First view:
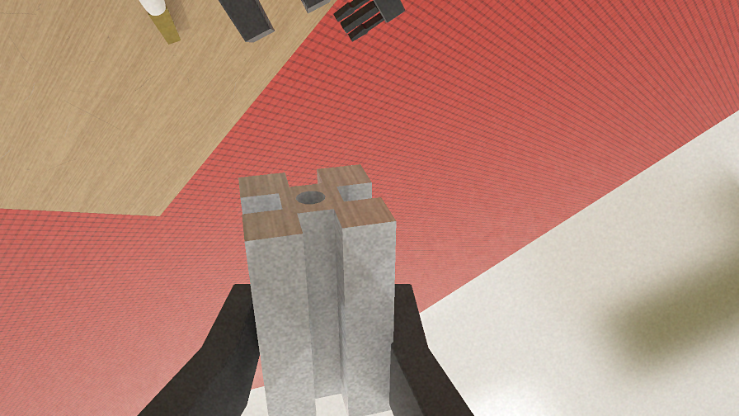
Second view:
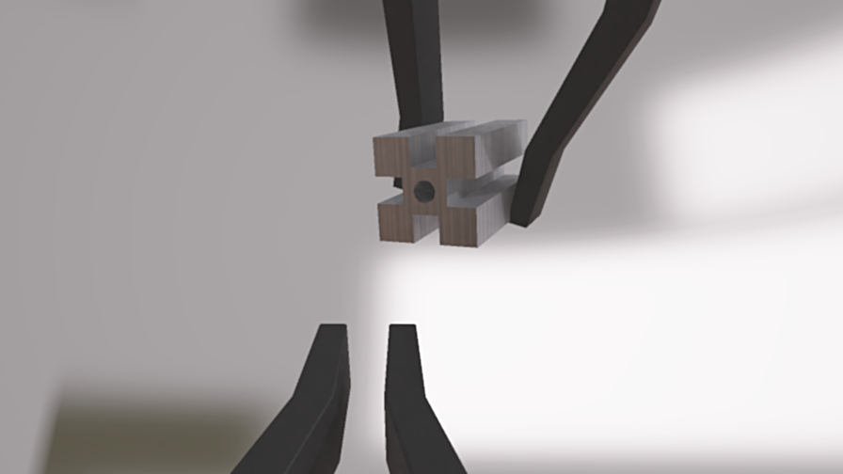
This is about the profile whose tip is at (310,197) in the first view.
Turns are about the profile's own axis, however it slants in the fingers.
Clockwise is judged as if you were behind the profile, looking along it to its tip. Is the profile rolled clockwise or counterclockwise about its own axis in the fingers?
clockwise

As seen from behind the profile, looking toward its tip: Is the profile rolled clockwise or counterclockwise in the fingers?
clockwise
